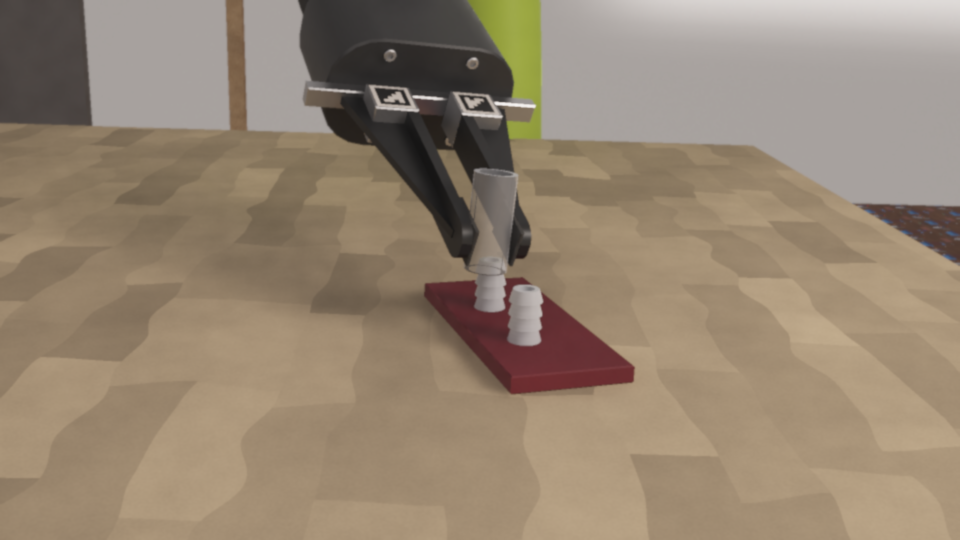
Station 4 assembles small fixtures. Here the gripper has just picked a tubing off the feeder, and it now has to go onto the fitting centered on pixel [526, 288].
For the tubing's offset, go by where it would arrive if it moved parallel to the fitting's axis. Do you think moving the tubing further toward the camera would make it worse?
No
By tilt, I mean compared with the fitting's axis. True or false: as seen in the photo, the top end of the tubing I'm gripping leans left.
False
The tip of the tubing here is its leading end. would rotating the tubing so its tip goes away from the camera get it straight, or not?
yes
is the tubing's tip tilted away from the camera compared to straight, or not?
no
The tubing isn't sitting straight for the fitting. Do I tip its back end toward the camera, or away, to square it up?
Toward
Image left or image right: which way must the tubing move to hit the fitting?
Image right
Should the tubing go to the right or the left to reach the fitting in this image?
The right
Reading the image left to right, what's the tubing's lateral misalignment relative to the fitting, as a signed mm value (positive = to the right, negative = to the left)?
-14.0 mm
